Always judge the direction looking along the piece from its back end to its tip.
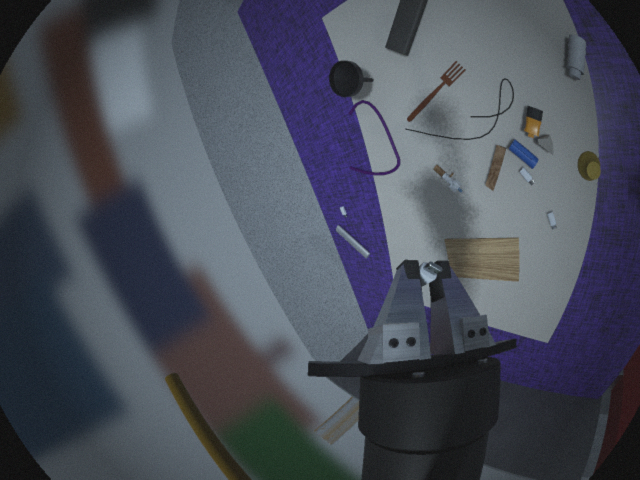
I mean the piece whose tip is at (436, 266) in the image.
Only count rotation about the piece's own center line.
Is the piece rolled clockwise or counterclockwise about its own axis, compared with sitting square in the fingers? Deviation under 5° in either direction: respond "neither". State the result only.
Counterclockwise
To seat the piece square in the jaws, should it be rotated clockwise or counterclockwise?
Clockwise
